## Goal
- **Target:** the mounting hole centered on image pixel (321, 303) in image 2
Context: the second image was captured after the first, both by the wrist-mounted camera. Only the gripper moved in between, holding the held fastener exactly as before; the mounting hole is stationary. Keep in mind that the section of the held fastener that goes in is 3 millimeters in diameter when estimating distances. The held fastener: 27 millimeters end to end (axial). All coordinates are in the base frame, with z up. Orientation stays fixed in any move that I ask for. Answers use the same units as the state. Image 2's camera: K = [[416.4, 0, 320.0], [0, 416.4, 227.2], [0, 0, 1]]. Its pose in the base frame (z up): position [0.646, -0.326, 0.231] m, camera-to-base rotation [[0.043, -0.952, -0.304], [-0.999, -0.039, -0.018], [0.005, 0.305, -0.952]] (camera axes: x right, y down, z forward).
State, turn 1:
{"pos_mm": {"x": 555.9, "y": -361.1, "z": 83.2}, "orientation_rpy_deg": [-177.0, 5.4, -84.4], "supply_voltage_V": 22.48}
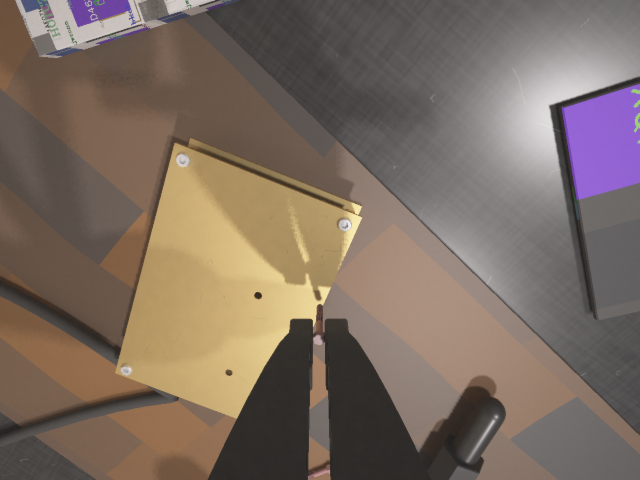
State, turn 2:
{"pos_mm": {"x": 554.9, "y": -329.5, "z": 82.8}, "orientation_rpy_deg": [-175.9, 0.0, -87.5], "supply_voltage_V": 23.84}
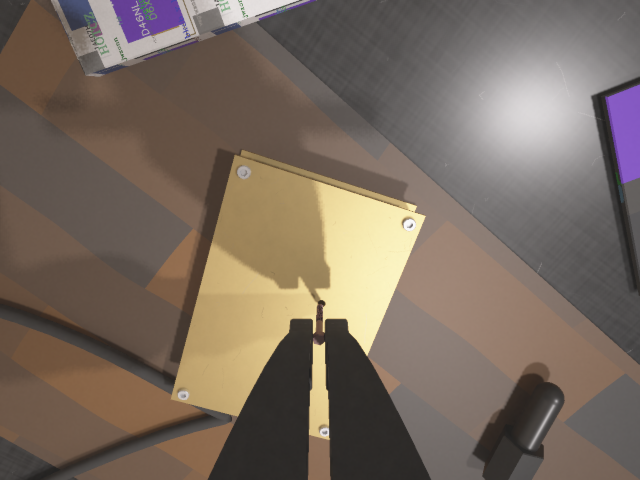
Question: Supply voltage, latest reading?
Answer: 23.84 V
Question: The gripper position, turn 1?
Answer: {"x": 555.9, "y": -361.1, "z": 83.2}
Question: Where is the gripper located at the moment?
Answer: {"x": 554.9, "y": -329.5, "z": 82.8}
